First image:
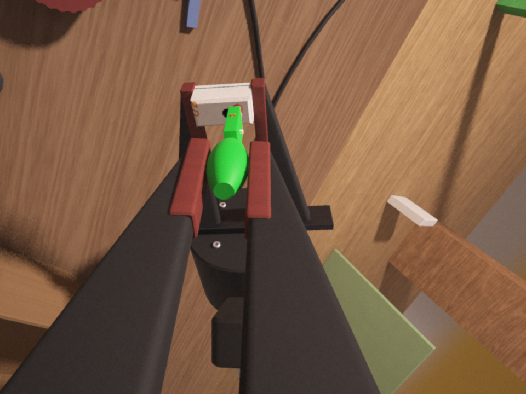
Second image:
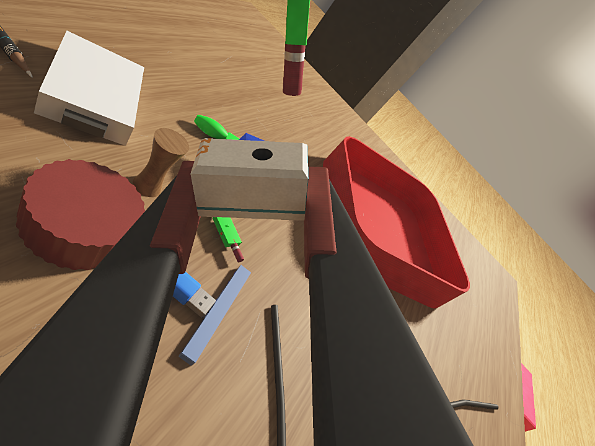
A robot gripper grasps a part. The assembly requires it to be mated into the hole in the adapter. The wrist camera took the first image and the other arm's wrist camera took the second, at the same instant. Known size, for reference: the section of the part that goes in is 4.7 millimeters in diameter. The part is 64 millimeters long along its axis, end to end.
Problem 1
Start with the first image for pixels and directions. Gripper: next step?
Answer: Swing the part's back end 9° to the far side, pivoting on its tip. Move the part 4.3 mm left and 10.5 mm to the far side. Then guide it straight in.
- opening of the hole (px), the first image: [227, 113]
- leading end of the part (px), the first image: [237, 108]
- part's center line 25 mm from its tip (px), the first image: [233, 132]
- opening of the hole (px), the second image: [262, 154]
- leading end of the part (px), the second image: [292, 92]
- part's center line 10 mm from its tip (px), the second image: [294, 49]
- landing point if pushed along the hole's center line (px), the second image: [289, 135]
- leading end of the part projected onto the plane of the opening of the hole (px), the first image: [239, 95]
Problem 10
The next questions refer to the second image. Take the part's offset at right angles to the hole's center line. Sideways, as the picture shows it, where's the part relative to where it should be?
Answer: Too far right
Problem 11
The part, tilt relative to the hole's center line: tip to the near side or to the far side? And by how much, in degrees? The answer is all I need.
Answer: near side, 9°
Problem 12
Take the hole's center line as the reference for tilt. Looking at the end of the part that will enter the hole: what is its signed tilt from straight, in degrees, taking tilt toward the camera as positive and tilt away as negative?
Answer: 9°
